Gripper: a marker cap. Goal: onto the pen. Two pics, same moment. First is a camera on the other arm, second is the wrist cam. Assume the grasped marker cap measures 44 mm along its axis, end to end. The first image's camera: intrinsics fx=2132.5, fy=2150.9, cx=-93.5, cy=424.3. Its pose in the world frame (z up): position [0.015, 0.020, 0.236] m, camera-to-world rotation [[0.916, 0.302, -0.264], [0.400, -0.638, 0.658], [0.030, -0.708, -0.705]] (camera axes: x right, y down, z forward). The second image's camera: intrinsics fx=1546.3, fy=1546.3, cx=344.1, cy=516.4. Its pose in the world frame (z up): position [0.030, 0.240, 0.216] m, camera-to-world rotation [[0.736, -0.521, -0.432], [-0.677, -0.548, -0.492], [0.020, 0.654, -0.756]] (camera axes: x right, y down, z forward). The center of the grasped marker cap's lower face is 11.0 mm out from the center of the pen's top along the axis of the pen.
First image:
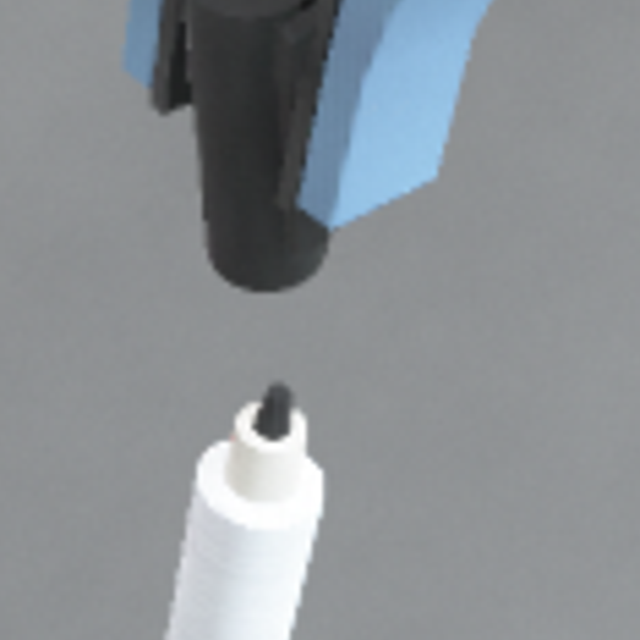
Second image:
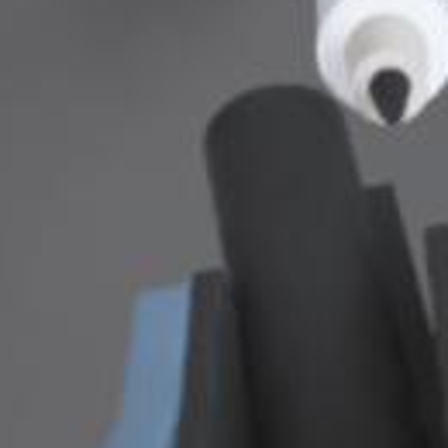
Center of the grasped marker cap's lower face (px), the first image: (267, 243)
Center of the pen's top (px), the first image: (279, 392)
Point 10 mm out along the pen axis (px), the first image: (294, 321)
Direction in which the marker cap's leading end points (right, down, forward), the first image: [0.17, 0.48, 0.86]
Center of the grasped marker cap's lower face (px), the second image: (275, 137)
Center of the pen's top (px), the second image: (392, 111)
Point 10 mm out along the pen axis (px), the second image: (396, 163)
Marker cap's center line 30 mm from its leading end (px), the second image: (335, 412)
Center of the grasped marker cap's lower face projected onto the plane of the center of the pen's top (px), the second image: (276, 82)
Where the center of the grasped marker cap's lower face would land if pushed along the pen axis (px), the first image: (252, 320)
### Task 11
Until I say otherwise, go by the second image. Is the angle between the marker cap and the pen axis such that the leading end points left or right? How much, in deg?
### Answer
Left, 9 deg
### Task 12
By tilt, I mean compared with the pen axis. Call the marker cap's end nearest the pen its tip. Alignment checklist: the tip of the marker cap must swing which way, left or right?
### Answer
right
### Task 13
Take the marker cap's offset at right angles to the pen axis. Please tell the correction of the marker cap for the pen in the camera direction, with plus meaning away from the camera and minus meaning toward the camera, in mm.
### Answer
+3 mm
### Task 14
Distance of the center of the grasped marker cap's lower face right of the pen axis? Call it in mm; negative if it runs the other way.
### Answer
-11
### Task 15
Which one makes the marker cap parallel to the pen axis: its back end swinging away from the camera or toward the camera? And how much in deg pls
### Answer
Toward, 18 deg
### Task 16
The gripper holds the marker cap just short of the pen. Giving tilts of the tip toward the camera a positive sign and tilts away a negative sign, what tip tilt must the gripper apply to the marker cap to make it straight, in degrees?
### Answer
-18°
